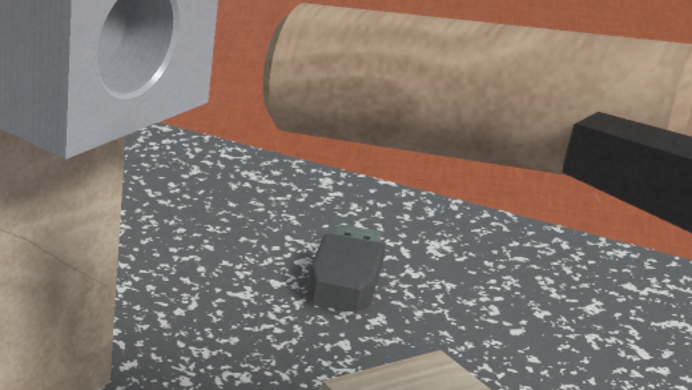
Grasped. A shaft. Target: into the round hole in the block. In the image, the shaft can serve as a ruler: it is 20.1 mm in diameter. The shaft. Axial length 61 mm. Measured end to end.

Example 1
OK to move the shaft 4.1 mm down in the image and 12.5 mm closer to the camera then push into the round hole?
Not yet. That move goes the wrong way. Swing the shaft's rear end 11° down in the image and 11° closer to the camera, pivoting on its tip. Shift the shaft 4.1 mm down in the image and 12.5 mm farther from the camera. Then push it straight in.

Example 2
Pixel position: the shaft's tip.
[283, 66]

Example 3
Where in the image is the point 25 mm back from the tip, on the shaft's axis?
[437, 86]

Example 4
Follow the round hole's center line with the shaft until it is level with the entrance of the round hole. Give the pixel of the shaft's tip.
[105, 3]

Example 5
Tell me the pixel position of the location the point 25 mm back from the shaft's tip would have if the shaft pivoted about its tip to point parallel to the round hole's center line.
[416, 114]
